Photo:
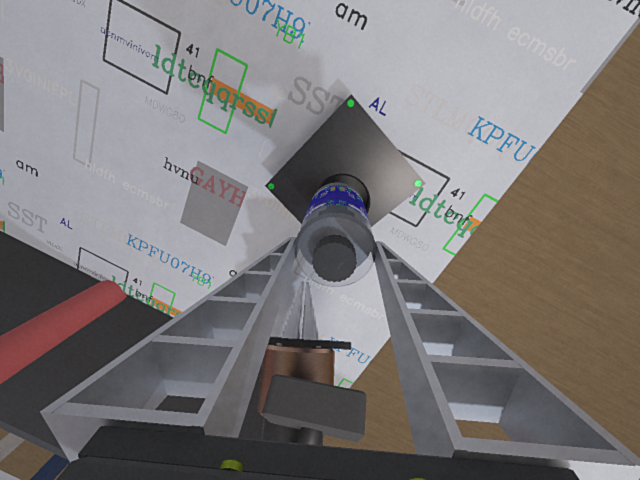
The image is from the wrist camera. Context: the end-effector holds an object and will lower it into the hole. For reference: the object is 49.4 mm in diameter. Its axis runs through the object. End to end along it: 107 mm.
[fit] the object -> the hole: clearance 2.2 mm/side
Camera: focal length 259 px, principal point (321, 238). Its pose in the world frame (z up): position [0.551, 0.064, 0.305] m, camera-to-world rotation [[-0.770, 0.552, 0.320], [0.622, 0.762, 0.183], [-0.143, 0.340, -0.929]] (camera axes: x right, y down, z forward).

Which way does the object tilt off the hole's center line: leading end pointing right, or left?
left
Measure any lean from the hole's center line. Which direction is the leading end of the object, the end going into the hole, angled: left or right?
left
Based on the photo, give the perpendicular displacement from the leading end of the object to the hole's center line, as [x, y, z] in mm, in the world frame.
[-2.4, 1.3, 0.0]
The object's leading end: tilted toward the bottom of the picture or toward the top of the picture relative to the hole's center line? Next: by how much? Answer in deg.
up, 3 degrees
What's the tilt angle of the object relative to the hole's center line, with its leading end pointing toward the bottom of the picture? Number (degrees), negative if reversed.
-3
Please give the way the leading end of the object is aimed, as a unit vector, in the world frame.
[0.03, -0.08, -1.00]
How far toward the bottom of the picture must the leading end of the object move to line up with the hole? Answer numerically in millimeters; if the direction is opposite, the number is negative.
-0.5
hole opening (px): (341, 202)
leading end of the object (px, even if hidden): (336, 208)
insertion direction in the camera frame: [0.14, -0.34, 0.93]
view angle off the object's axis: 16 degrees
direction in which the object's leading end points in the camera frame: [0.07, -0.38, 0.92]
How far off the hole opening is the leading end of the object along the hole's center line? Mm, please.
Unclear from nearly end-on: about 10 to 38 mm. A look from the side would settle it.
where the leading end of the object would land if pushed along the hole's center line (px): (339, 202)
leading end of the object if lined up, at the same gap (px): (339, 208)
